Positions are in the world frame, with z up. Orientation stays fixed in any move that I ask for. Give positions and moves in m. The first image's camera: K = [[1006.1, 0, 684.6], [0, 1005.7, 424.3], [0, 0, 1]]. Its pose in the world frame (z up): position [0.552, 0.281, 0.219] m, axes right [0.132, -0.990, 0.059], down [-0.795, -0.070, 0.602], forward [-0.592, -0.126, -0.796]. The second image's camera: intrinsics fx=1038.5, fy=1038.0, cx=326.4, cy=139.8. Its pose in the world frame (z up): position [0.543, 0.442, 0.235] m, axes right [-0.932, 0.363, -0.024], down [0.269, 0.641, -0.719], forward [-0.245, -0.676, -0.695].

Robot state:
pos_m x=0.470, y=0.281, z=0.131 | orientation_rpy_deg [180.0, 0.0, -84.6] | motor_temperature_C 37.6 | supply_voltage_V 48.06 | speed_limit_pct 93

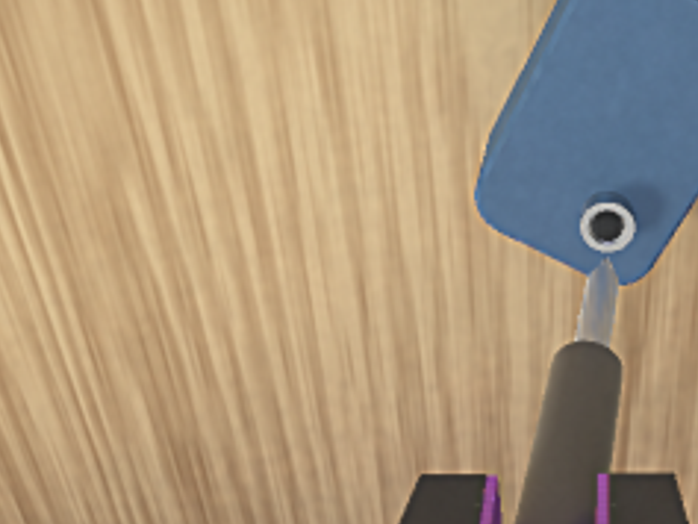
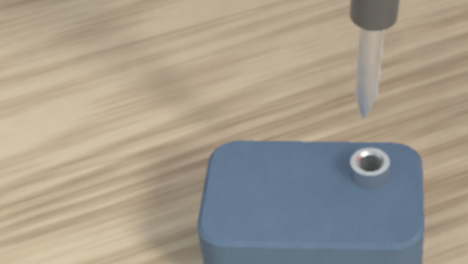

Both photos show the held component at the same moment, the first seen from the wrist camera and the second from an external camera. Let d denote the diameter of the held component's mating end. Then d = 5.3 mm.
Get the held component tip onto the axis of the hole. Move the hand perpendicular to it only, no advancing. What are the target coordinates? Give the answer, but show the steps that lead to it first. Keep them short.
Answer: Now at x=0.470, y=0.281, z=0.131
Move by x=-0.002, y=0.000, z=0.000
x: 0.470 - 0.002 = 0.468
y: 0.281 + 0.000 = 0.281
z: 0.131 + 0.000 = 0.131
So: x=0.468, y=0.281, z=0.131
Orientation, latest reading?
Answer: [180.0, 0.0, -84.6]
